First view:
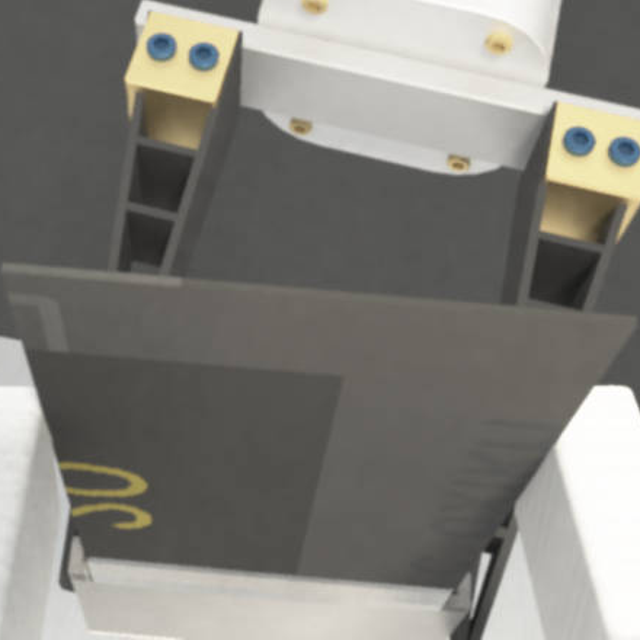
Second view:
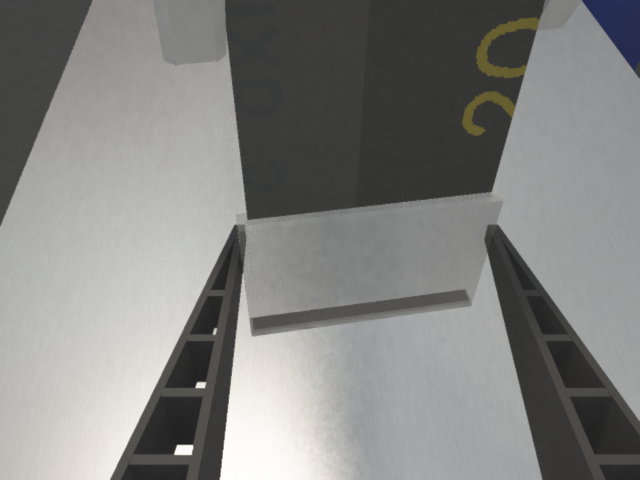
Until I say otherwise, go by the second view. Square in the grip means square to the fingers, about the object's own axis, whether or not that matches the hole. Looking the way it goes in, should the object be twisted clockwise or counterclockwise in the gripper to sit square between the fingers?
It should be twisted counterclockwise in the gripper.
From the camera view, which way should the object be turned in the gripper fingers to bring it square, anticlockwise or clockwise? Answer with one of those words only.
anticlockwise
